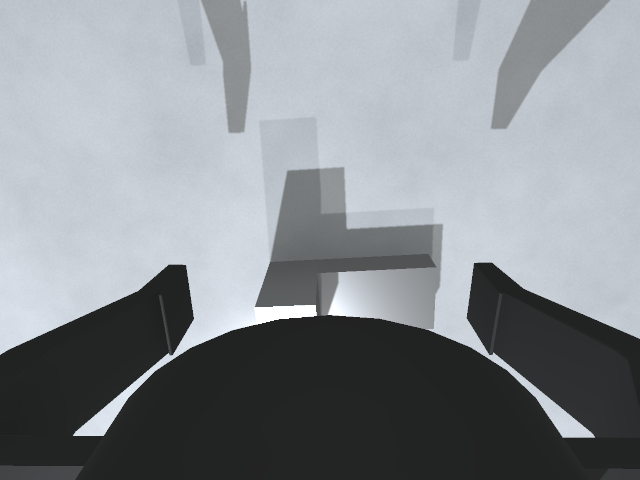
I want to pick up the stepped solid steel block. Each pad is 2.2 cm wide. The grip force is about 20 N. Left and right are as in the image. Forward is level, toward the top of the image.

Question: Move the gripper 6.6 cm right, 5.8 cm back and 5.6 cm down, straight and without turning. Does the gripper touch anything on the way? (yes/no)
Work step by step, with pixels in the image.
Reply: Path of the gripper's tip: (329, 291) to (451, 339)
Height above the table: 5.7 cm to 0.2 cm
After 3.3 cm, a finger hits the stepped solid steel block at (257, 301).
Answer: yes

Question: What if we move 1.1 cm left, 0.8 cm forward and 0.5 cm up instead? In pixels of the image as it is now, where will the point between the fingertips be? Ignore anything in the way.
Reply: (297, 278)

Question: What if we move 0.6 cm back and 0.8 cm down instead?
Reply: (328, 296)

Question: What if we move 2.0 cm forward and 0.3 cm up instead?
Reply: (329, 242)
